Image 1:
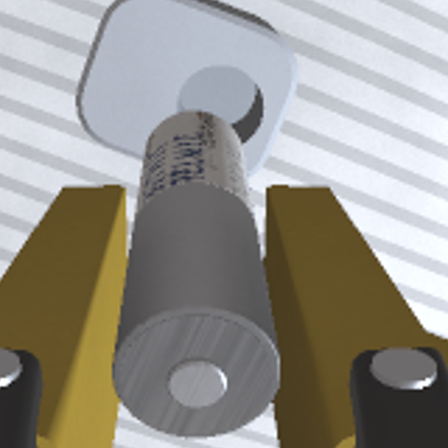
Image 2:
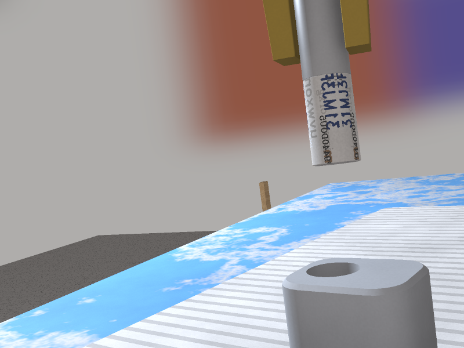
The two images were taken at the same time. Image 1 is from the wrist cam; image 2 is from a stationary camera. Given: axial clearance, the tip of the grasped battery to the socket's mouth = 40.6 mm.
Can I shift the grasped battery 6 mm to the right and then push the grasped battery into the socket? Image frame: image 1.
No. Swing the grasped battery's tail end 5° toward the top of the picture, pivoting on its tip. Then make that move, and slide it straight in.
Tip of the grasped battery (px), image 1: [193, 157]
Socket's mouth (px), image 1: [220, 108]
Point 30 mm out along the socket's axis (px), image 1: [224, 140]
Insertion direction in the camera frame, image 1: [0.00, -0.33, 0.95]
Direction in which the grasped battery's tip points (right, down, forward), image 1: [-0.01, -0.41, 0.91]
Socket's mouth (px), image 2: [333, 269]
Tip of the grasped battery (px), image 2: [336, 163]
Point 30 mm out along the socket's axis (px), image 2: [323, 192]
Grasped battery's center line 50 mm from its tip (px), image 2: [321, 34]
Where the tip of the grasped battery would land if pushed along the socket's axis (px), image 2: [349, 268]
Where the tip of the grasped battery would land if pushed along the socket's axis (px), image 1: [194, 109]
